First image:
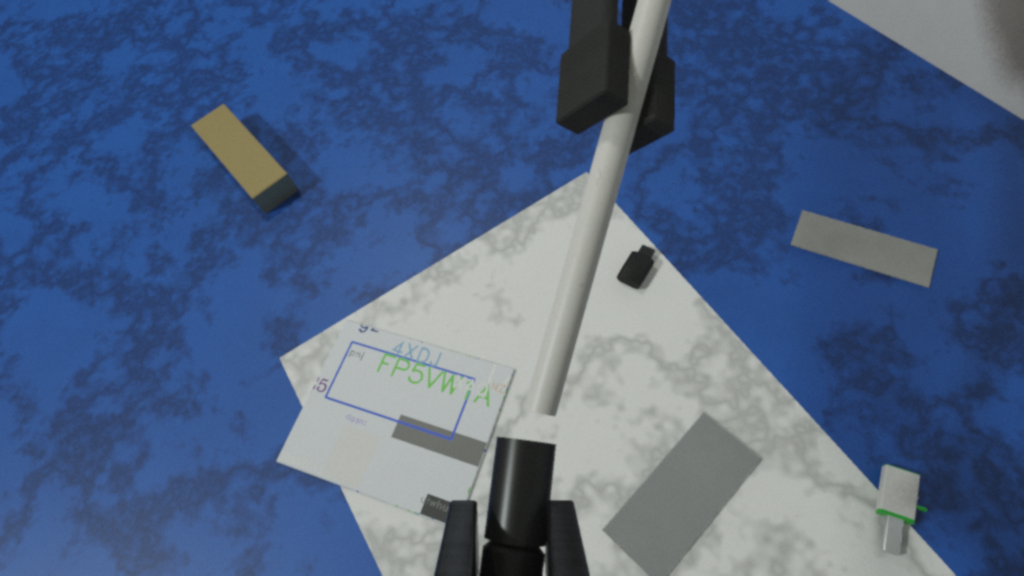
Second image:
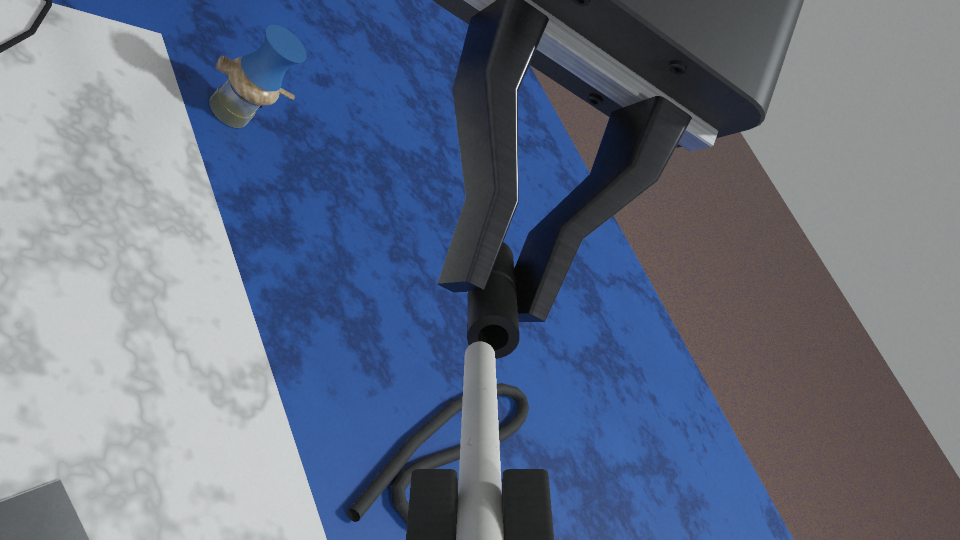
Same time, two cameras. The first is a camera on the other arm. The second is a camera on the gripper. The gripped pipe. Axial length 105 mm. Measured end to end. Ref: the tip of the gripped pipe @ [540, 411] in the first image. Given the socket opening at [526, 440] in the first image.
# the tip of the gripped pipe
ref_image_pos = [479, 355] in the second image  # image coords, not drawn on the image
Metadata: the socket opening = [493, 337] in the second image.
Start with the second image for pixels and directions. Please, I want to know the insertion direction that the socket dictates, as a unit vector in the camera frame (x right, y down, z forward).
[0.00, -0.50, 0.87]

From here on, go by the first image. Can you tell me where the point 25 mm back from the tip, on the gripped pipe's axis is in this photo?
[571, 300]

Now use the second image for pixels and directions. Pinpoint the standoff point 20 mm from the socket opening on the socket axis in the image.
[494, 388]

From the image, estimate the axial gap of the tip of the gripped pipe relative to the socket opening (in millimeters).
6.6

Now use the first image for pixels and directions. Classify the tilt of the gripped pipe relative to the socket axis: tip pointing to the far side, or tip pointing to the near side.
far side

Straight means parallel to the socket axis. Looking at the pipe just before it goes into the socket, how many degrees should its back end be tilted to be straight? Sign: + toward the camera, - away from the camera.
-12°

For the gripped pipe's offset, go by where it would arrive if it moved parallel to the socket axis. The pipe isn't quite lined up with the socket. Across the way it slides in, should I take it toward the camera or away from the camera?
toward

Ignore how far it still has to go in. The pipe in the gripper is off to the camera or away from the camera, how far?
Away from the camera, 2.5 mm.

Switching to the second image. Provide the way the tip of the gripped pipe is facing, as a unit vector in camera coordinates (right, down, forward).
[0.00, -0.25, 0.97]

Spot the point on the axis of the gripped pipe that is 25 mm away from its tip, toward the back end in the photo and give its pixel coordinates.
[479, 397]

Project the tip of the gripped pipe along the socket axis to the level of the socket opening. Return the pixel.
[479, 339]

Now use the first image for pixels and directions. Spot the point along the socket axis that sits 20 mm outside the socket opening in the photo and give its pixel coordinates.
[537, 347]

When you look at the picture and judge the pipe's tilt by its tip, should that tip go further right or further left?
The tip should go further right.

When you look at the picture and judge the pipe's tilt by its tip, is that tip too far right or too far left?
The tip is too far left.

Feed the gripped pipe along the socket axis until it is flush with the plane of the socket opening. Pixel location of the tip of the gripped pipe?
[536, 442]

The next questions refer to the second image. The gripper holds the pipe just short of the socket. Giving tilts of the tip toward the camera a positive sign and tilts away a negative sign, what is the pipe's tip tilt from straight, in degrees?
-15°
